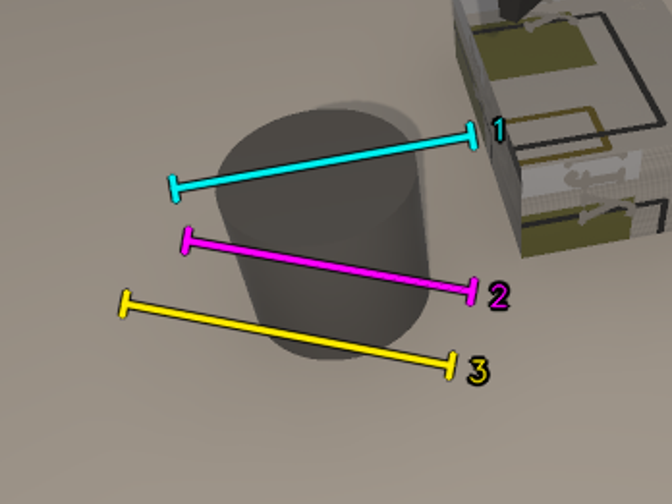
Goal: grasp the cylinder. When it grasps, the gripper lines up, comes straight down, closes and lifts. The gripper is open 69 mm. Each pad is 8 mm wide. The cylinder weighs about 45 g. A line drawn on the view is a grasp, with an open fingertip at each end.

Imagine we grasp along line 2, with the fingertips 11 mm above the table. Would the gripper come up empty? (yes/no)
no
